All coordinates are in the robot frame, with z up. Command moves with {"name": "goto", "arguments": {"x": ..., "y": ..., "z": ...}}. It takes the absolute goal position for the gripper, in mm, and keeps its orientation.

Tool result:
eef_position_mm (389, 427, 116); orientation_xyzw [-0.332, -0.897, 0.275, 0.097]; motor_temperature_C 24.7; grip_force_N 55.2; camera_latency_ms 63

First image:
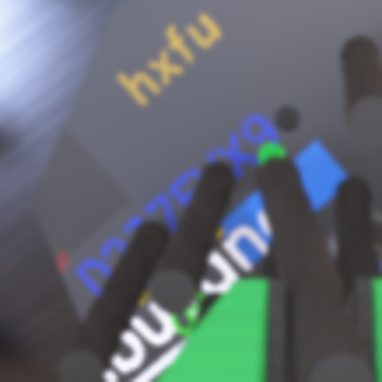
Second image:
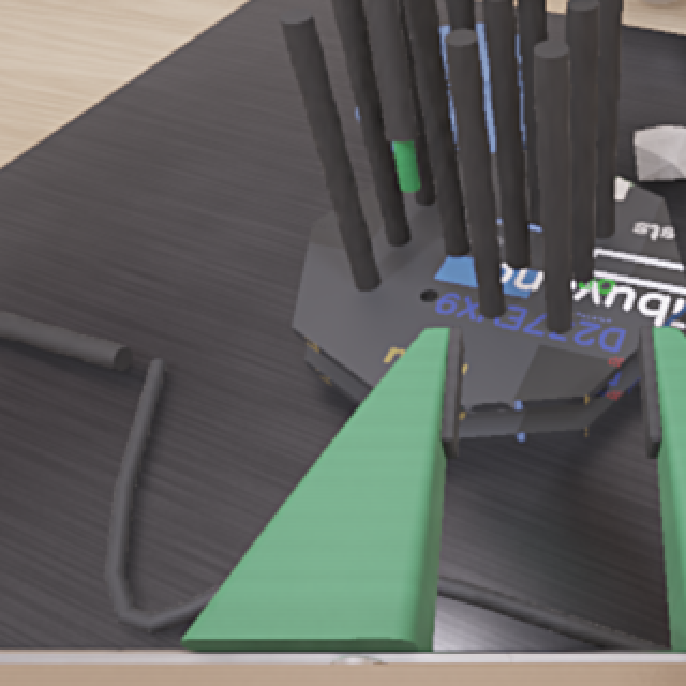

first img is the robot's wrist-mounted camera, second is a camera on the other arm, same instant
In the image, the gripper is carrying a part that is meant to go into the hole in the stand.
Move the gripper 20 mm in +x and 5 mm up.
{"name": "goto", "arguments": {"x": 409, "y": 427, "z": 121}}
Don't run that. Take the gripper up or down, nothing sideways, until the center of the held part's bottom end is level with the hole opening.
{"name": "goto", "arguments": {"x": 389, "y": 427, "z": 87}}
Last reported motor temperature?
24.7 C
